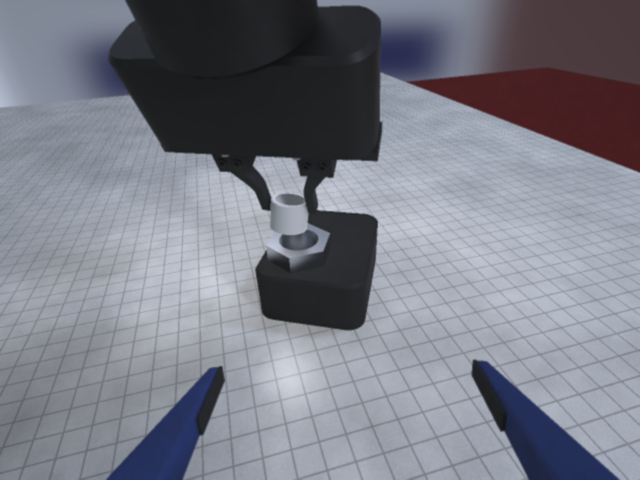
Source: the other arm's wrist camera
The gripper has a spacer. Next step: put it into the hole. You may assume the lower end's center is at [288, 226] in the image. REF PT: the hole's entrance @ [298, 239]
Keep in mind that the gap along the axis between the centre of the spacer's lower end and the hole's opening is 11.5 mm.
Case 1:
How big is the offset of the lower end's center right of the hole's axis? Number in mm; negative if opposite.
-5.7
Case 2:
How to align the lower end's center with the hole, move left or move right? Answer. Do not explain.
right
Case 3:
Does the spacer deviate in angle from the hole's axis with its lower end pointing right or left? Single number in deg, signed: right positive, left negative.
-9
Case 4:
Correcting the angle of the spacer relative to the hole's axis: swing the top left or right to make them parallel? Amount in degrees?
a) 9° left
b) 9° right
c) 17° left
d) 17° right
a
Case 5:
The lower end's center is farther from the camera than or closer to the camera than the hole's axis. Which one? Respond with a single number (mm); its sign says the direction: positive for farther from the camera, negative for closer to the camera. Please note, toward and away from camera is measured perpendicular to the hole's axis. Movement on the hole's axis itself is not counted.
-2.3
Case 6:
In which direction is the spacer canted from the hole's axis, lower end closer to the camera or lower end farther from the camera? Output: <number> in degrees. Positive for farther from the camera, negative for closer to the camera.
-4
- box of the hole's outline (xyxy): [278, 228, 318, 250]
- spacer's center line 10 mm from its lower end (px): [289, 211]
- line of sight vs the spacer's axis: 64°
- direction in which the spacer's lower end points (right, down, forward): [-0.10, 0.87, 0.48]
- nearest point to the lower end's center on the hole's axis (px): [297, 223]
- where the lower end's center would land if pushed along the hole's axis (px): [289, 242]
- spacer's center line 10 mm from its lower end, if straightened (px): [287, 211]
